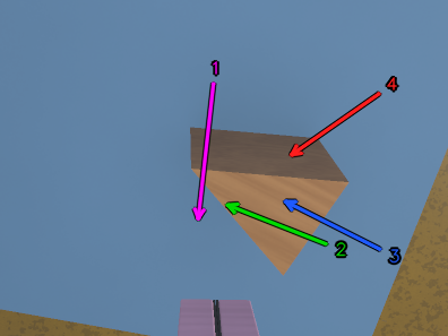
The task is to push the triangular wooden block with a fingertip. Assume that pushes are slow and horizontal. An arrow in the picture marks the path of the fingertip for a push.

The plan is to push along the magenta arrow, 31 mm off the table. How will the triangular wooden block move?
It slides, and turns counterclockwise by about 60° (seen from above).
